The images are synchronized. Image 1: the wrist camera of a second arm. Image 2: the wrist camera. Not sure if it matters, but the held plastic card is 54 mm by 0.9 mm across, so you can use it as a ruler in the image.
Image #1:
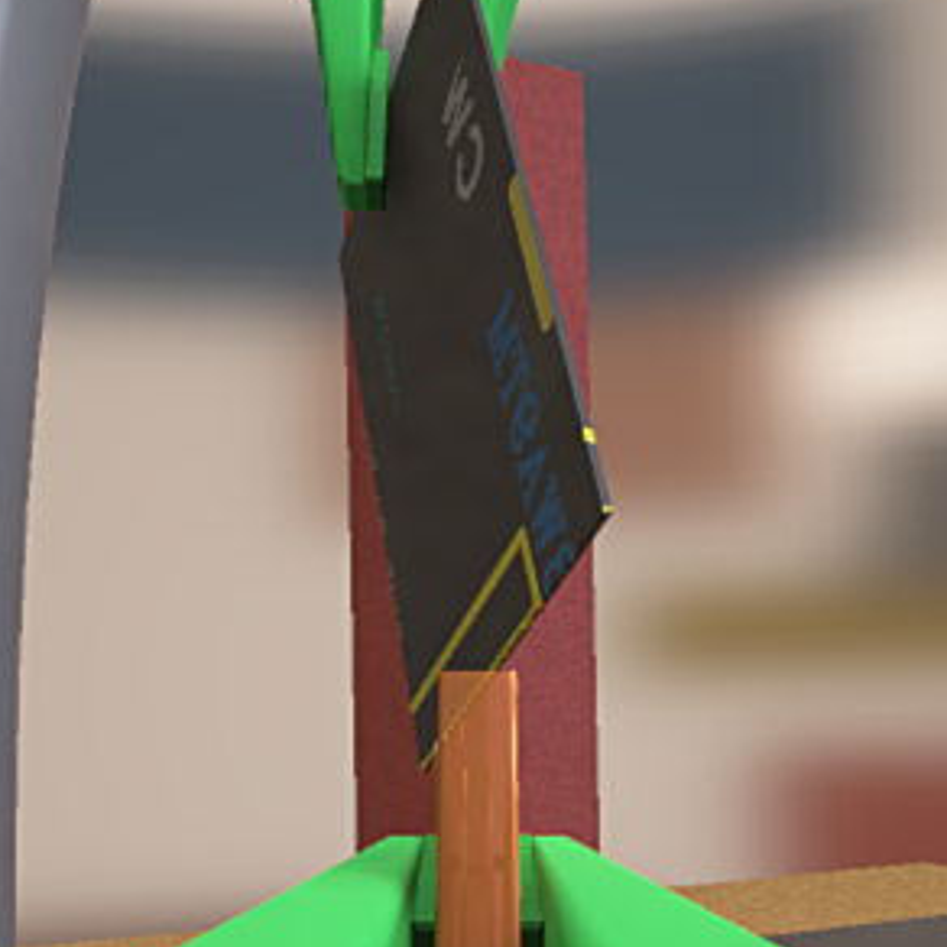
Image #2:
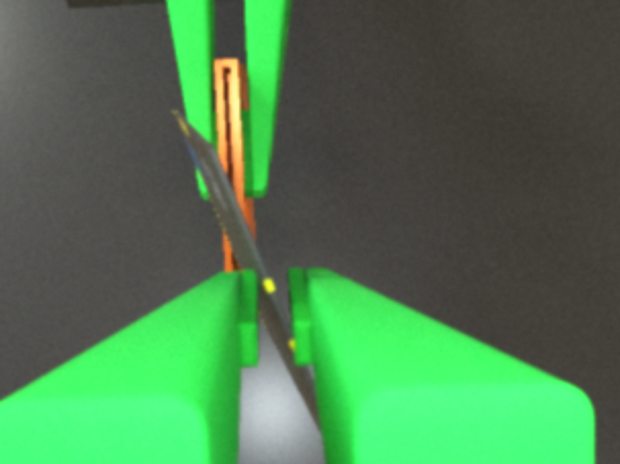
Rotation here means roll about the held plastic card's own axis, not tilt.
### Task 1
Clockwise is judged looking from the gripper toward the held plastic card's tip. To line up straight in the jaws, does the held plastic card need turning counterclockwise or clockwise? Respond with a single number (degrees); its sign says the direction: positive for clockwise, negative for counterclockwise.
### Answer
+20
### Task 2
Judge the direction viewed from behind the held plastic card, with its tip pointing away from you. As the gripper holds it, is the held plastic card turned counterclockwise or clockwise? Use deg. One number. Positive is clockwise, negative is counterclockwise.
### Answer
-20
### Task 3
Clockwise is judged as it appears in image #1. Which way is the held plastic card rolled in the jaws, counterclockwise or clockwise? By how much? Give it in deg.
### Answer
Clockwise, 20 degrees
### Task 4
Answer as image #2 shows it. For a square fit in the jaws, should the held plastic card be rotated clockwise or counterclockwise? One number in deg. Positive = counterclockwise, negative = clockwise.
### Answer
-20
